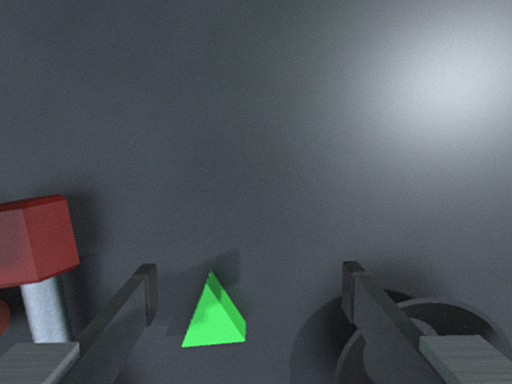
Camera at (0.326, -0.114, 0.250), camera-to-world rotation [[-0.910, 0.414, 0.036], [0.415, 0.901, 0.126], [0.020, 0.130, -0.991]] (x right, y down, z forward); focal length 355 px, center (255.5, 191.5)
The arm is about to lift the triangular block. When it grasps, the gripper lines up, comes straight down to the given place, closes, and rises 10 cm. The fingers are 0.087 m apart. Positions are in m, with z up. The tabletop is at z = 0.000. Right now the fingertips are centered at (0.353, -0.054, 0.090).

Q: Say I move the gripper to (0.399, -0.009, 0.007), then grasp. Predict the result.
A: It's held firmly, and lifts cleanly.

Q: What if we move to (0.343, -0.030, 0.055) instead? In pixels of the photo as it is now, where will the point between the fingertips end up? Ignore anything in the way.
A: (282, 290)

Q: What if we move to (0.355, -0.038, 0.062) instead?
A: (259, 292)

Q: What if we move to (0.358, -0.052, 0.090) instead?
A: (243, 292)

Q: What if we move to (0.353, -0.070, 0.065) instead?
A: (237, 241)

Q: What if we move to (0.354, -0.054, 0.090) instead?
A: (248, 287)

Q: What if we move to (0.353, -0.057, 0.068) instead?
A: (247, 265)

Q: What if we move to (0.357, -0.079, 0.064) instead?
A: (223, 228)

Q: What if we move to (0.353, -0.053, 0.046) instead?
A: (250, 257)
